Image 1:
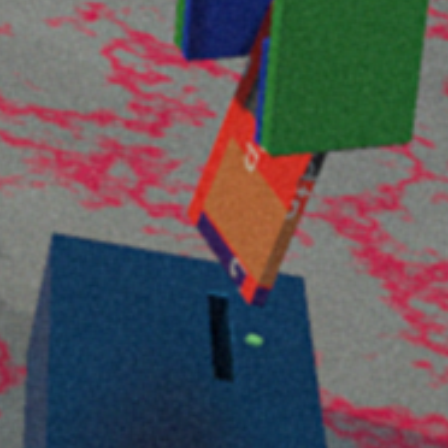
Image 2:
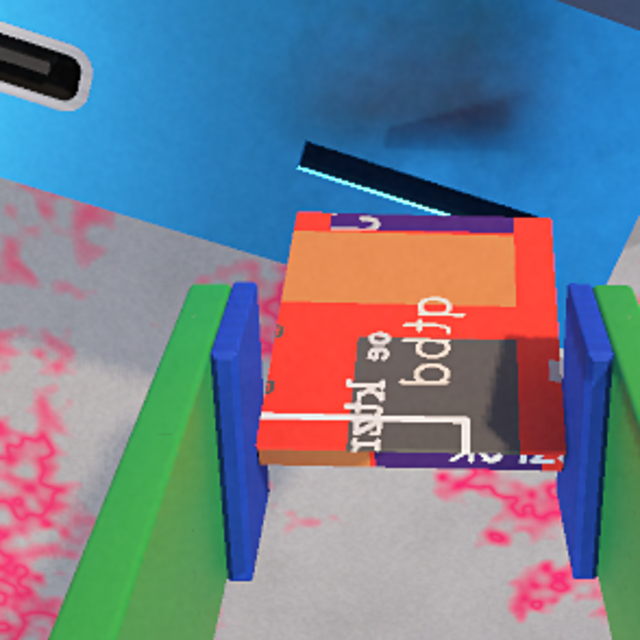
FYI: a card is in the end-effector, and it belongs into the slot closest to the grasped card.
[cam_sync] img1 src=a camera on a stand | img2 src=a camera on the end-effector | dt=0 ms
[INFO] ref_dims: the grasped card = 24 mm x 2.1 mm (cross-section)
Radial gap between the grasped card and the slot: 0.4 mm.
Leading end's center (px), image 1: (223, 260)
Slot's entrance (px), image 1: (221, 335)
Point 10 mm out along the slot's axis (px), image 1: (237, 268)
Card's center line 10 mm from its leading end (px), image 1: (250, 193)
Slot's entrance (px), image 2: (419, 192)
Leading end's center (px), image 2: (424, 223)
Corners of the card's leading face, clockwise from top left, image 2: (297, 210), (551, 217), (549, 235), (298, 229)
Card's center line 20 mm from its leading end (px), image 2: (416, 360)
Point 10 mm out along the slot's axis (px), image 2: (417, 237)
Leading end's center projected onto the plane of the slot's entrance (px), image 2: (425, 175)
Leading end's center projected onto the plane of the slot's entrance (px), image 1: (205, 333)
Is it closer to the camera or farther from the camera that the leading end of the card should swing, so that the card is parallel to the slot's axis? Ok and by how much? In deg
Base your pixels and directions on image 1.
3 degrees farther
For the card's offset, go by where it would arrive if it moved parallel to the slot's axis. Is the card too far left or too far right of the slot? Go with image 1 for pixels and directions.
left
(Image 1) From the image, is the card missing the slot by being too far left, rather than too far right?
Yes
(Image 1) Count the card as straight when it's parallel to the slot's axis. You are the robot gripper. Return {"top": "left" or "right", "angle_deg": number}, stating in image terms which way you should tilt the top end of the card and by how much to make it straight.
{"top": "left", "angle_deg": 8}
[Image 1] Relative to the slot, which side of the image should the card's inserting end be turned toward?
Right
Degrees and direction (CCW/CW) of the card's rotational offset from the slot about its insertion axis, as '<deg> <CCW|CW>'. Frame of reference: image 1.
19 CCW
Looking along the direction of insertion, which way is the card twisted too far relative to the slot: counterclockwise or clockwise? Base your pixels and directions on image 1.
counterclockwise
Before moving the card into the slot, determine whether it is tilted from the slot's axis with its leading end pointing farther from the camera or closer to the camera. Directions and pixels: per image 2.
Closer
